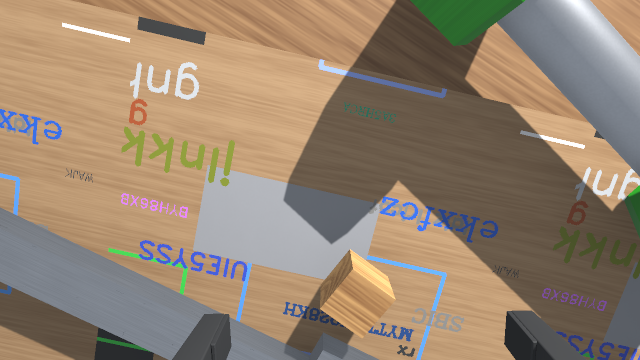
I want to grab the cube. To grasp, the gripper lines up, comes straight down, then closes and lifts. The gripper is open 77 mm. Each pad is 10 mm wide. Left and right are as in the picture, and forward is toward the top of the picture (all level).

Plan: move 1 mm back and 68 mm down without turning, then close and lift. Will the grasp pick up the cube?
No

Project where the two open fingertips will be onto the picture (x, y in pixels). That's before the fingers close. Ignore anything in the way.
(267, 246) and (438, 244)

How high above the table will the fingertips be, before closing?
3 mm

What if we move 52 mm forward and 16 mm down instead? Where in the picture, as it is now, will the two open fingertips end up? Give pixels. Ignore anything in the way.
(235, 141) and (496, 136)
